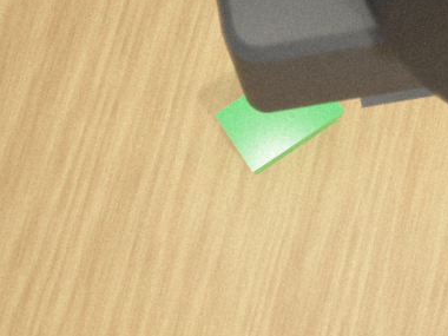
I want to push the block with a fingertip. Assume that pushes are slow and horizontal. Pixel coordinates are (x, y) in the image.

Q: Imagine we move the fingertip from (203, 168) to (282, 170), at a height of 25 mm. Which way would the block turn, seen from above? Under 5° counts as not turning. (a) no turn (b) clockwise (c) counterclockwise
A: c
